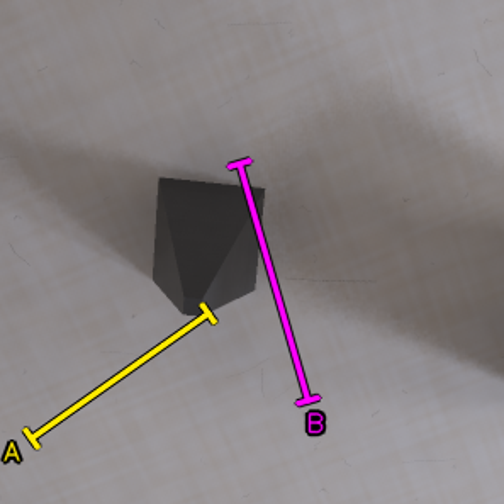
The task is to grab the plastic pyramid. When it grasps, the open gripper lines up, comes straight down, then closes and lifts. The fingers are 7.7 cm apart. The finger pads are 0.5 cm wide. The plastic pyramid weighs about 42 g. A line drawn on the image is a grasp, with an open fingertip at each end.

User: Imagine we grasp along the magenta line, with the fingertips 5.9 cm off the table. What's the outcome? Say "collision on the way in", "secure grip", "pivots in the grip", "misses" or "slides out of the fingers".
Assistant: misses
